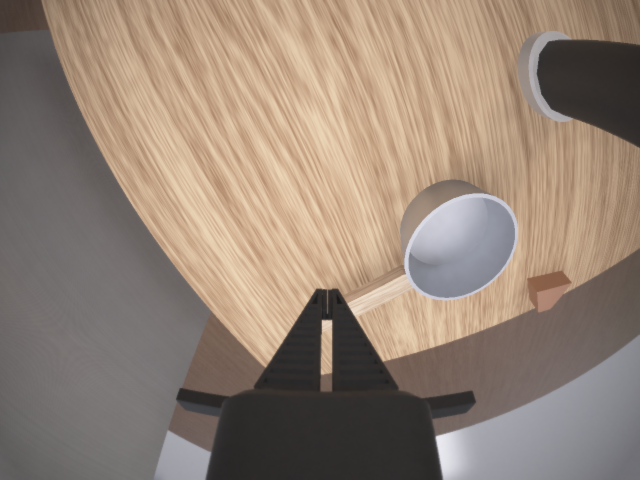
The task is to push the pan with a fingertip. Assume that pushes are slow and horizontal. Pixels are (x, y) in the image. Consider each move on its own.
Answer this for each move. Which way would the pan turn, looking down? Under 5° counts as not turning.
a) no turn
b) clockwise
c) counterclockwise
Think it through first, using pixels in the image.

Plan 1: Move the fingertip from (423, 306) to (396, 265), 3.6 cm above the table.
Center of mass: (444, 241)
Looking along the push, its line passes 5.1 cm left of the center of mass.
Pushing on the left turns it clockwise.
Answer: b

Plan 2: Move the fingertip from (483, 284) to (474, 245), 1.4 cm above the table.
Center of mass: (444, 241)
Looking along the push, its line passes 3.1 cm right of the center of mass.
Pushing on the right turns it counterclockwise.
Answer: c
